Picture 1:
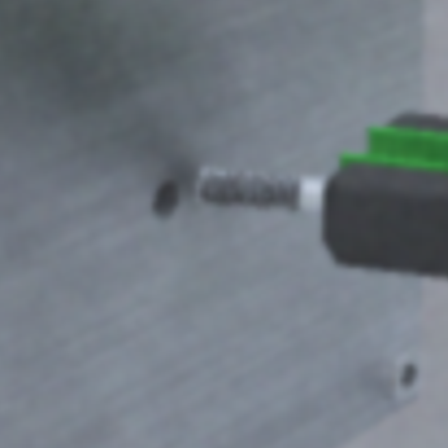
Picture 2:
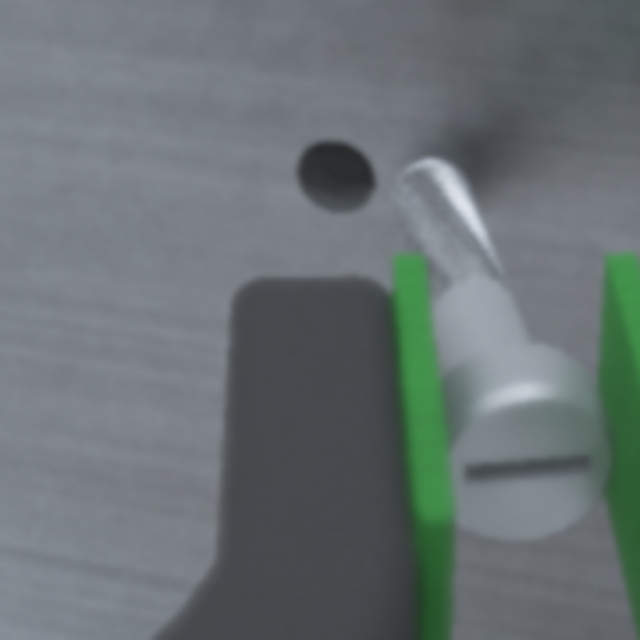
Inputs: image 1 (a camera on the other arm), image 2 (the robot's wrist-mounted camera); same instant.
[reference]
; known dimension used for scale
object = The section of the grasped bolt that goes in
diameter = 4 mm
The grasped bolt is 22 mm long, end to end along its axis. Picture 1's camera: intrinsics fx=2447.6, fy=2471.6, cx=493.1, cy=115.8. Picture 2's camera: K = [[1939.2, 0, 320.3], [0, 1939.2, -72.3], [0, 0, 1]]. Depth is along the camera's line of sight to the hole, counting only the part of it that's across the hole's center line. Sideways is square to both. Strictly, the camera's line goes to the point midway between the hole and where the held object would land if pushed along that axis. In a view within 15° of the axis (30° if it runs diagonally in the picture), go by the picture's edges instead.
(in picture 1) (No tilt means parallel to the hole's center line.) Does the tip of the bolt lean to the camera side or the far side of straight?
It leans to the camera side, by 21°.
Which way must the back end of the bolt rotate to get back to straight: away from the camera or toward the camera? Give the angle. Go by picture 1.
Toward the camera, 21°
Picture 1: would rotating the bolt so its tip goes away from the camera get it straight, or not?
yes
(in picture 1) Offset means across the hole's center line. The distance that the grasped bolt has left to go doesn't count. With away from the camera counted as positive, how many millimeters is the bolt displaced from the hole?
4 mm
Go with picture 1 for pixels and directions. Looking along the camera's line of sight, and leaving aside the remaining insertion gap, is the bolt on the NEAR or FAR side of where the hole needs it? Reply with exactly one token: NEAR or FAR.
FAR
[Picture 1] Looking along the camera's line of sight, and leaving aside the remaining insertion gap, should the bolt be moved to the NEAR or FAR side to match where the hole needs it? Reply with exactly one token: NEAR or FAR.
NEAR
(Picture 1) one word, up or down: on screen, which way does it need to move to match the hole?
down
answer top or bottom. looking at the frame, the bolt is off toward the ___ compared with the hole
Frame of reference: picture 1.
top
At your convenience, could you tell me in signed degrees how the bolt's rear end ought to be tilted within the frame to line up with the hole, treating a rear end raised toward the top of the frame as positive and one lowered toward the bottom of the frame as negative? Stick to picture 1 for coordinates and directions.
-9°
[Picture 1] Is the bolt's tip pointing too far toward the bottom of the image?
Yes
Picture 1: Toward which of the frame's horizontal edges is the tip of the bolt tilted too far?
Toward the bottom edge
